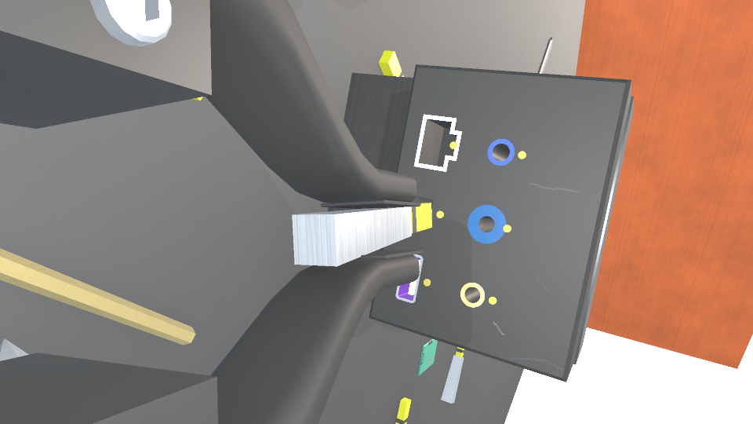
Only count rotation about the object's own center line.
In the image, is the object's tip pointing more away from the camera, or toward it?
Away

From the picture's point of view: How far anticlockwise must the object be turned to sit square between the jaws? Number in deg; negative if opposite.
2.0
